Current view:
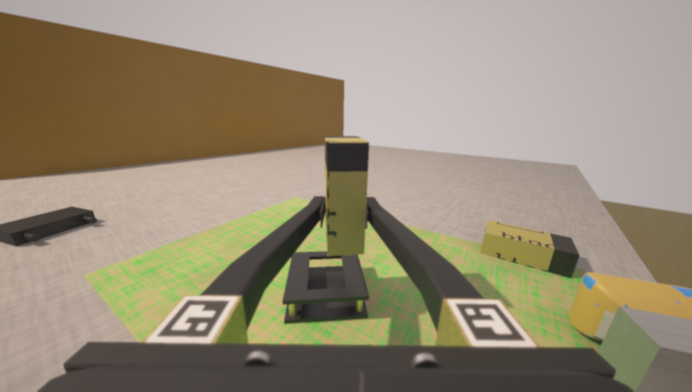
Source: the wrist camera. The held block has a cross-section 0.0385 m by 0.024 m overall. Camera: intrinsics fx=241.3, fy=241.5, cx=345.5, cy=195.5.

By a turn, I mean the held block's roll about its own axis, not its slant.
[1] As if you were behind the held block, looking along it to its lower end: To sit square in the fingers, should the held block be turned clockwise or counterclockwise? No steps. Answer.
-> Clockwise

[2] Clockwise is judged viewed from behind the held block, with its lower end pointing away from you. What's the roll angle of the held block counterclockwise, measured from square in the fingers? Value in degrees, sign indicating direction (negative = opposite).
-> 6

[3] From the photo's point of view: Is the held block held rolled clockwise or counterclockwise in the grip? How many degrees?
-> Counterclockwise, 6°
